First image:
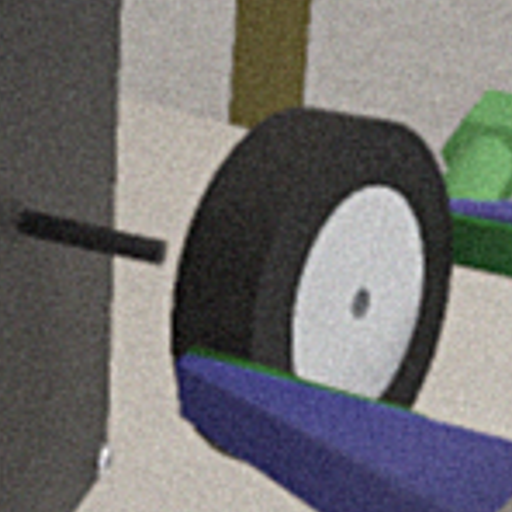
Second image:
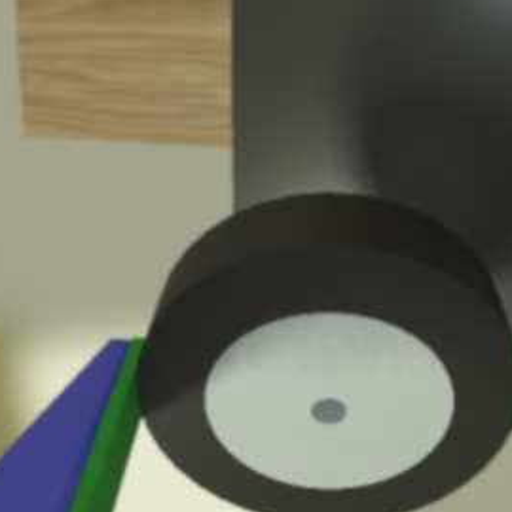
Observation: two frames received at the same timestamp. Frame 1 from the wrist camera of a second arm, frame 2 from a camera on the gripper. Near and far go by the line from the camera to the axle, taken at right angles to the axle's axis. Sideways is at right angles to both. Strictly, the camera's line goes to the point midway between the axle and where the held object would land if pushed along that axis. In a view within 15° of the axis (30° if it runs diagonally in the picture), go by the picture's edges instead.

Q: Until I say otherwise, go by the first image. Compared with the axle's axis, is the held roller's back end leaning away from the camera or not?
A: No

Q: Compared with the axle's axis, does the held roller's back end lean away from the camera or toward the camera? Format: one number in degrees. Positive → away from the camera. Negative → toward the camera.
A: -19

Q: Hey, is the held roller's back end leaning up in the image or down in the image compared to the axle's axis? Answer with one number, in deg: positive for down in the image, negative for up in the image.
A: 1

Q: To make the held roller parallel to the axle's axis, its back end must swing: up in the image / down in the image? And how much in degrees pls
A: Up, 1 deg

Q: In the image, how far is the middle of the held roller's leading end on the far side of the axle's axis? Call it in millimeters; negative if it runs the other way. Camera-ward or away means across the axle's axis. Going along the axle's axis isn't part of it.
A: 3.6

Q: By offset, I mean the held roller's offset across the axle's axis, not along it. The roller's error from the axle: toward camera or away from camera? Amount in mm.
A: Away from camera, 3.6 mm.

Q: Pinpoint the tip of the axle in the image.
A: (163, 253)

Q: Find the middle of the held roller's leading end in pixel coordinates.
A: (277, 282)

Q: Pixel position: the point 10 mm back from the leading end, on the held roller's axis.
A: (340, 298)

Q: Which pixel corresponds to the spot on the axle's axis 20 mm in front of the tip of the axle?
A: (304, 284)

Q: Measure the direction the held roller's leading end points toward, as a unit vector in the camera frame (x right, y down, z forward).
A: [-0.76, -0.15, 0.64]

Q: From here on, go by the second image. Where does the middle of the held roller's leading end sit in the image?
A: (329, 344)

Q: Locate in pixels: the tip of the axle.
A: (377, 312)

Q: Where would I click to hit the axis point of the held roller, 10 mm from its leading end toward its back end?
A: (329, 394)

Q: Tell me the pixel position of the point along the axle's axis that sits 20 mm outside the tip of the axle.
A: (340, 378)

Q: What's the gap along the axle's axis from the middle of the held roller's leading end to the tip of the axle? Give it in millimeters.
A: 15.5 mm

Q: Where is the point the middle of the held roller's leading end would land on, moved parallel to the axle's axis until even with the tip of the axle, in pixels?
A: (360, 296)

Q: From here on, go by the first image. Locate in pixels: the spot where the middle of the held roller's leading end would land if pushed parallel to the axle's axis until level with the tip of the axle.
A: (170, 258)

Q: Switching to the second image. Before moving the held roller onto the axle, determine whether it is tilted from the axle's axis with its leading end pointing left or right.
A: Left

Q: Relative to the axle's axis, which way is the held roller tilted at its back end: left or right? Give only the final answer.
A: Right
